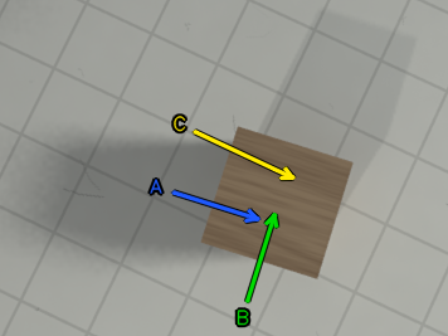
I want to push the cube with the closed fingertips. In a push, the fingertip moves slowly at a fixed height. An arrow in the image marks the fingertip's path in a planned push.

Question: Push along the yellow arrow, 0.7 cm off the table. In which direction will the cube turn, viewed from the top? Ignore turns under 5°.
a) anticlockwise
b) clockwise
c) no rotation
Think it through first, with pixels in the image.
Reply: The push goes from [195, 131] to [292, 177].
In the image, it goes mostly right.
The center of mass is at [280, 200].
The push's line passes above the center of mass.
Pushing right, above the center of mass, turns it clockwise.
Answer: b
